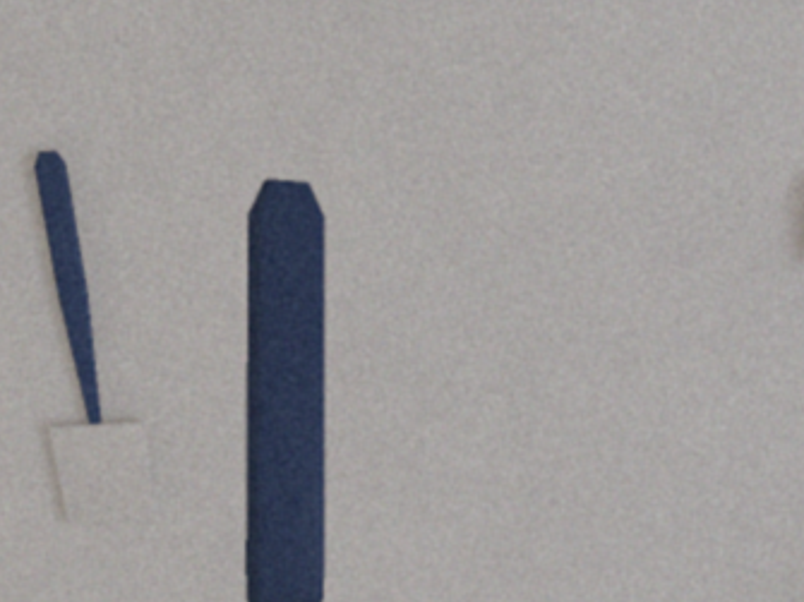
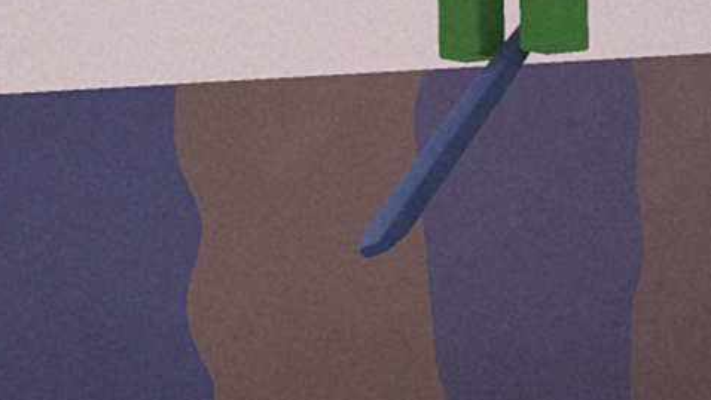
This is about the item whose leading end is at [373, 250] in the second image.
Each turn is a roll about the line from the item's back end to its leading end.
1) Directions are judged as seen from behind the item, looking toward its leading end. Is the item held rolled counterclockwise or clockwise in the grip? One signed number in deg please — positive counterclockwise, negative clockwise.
-18

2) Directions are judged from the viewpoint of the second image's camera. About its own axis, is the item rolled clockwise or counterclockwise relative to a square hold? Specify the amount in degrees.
18° counterclockwise

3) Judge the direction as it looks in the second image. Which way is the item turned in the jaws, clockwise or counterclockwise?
Counterclockwise
